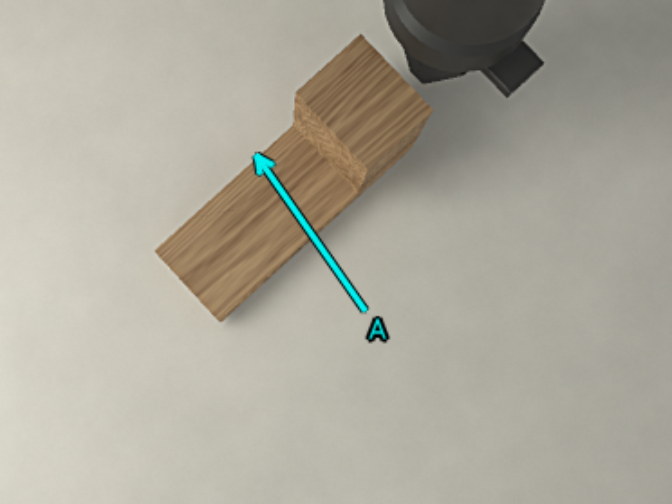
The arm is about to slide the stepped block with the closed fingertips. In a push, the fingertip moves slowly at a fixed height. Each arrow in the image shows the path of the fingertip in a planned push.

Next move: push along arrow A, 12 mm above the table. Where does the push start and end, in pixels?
From (364, 309) to (257, 156)

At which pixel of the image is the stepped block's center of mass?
(320, 160)

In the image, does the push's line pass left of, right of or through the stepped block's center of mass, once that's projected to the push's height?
Left of it

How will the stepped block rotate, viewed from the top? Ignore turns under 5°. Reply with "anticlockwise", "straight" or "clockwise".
clockwise
